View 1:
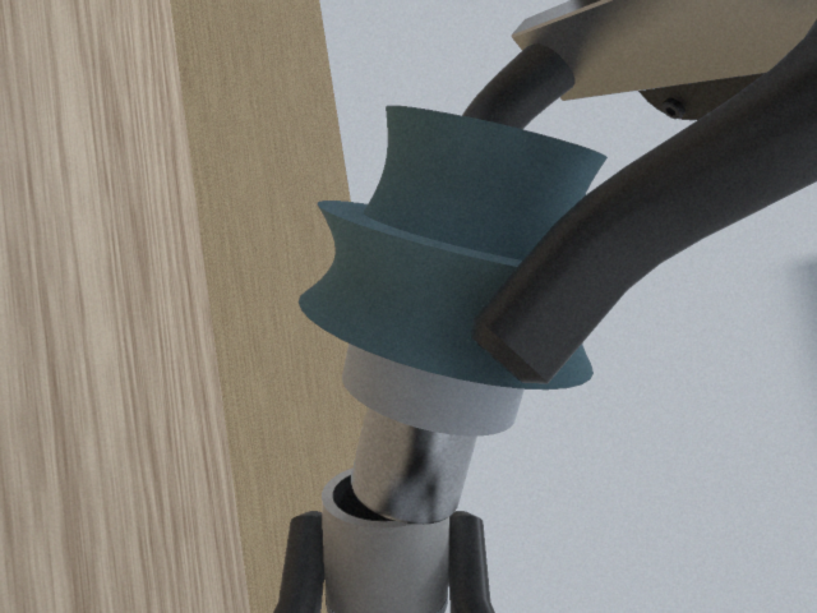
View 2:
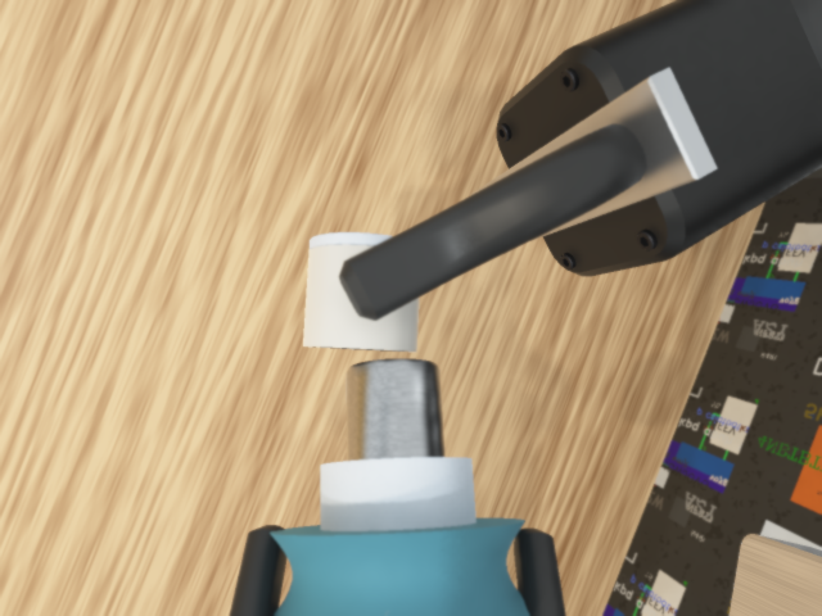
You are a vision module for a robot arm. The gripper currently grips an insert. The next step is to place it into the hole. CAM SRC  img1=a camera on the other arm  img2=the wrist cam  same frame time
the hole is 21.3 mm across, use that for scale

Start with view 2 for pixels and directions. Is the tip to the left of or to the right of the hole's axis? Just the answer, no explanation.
Right
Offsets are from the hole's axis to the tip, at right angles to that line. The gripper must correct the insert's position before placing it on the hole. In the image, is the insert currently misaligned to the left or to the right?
To the right
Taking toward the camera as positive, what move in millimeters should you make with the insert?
-2.0 mm
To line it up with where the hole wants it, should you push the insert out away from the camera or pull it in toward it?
Push out
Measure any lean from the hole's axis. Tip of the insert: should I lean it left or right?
Right.
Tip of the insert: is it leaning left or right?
Left.
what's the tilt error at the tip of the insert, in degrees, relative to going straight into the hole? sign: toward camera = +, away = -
-13°
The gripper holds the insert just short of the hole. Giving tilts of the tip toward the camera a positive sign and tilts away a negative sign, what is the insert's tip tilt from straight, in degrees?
-13°
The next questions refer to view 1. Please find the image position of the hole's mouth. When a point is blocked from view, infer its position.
(385, 491)
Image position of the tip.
(403, 492)
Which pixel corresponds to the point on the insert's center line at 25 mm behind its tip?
(435, 368)
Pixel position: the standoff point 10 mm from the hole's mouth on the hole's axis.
(385, 445)
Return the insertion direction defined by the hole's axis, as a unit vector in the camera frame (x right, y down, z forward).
[0.00, 0.98, 0.21]
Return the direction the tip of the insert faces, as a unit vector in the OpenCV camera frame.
[-0.22, 0.95, 0.23]
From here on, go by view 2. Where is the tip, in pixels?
(393, 367)
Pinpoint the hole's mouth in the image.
(360, 349)
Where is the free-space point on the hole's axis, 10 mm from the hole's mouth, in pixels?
(357, 394)
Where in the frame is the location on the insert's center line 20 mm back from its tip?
(396, 460)
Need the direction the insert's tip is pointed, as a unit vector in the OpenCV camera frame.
[-0.04, -0.96, 0.29]
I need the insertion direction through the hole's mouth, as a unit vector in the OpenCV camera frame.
[0.05, -1.00, 0.08]
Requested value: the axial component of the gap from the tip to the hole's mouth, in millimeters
3.8
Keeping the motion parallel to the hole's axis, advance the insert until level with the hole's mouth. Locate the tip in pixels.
(394, 350)
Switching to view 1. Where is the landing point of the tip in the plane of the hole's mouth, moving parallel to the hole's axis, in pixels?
(404, 510)
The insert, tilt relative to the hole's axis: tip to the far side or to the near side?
Far side
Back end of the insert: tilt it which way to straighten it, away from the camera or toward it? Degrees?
Away from the camera, 2°
